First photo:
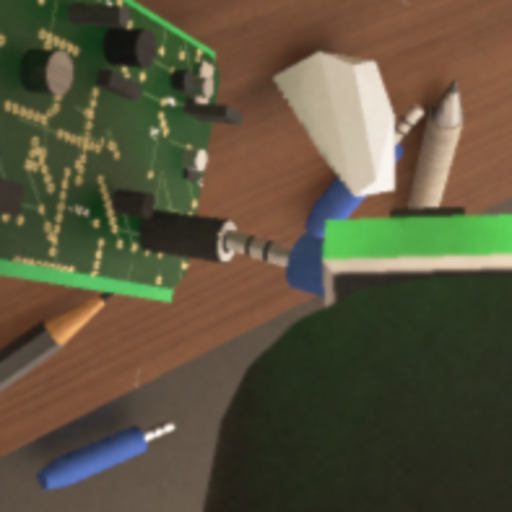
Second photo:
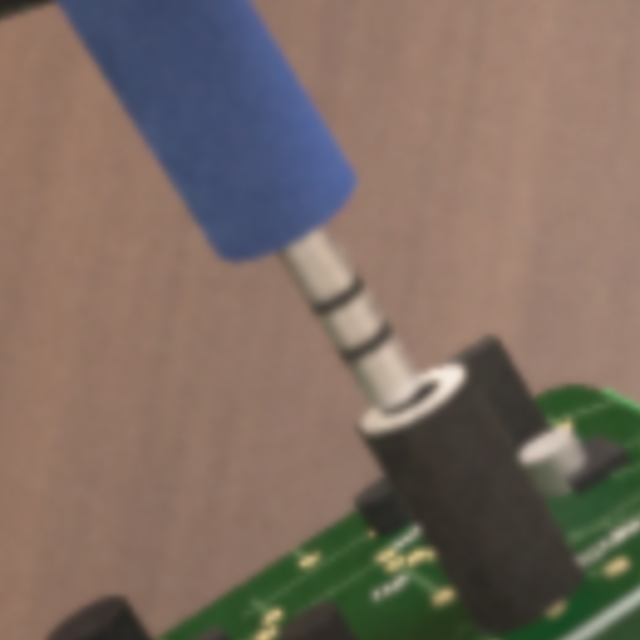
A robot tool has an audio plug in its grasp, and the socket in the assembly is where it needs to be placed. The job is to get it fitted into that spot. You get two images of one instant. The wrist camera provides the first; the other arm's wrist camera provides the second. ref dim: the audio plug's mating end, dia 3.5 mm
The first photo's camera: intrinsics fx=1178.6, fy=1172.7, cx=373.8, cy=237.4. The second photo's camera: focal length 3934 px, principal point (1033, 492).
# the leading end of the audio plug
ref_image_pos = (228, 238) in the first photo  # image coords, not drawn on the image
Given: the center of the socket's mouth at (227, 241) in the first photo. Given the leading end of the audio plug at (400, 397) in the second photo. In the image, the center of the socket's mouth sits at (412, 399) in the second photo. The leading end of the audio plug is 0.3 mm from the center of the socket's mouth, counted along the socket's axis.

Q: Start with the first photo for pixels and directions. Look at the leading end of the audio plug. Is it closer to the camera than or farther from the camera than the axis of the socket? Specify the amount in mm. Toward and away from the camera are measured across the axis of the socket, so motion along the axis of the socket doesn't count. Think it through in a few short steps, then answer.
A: The first photo: leading end at (228, 238), socket at (227, 241)
The second photo: leading end at (400, 397), socket at (412, 399)
Let g be the gap along the axis, d the offset away from the first photo's camera, and s the offset downward in the first photo
s ≈ -0.5 mm
In the first photo it looks 0.1 mm out along the axis: 0.9 g + 0.44 d = 0.1
In the second photo it looks -0.6 mm across the axis (right is positive): 0.97 d + 0.23 s = -0.6
Solving: g = 0.4 mm, d = -0.5 mm
Answer: 0.5 mm closer
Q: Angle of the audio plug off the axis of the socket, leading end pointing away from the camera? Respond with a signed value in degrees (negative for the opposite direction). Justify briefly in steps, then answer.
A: If it were straight, the audio plug would be seen about 64° from end-on
It's seen about 62° from end-on
Its back end leans 64 - 62 = 2° closer to the camera, so its leading end points farther from the camera
Answer: 2
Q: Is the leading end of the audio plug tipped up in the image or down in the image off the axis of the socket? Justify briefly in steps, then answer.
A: Leading end at (228, 238)
10 mm back along its center line: (279, 254)
If it were straight, that would be at (282, 246)
The difference has a component of 8.3 px down in the image
At about 5.98 px/mm, that's 8.3 / 5.98 = 1.4 mm
Its back end leans asin(1.4 / 10) = 8° that way, so its leading end points up in the image
Answer: Up
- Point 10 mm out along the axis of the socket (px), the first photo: (281, 249)
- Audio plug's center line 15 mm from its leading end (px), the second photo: (277, 199)
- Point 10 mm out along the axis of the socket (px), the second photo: (329, 259)
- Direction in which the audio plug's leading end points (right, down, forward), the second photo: [0.40, 0.76, 0.51]
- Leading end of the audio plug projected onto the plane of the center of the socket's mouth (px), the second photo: (403, 402)
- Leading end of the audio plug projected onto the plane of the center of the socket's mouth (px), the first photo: (226, 238)
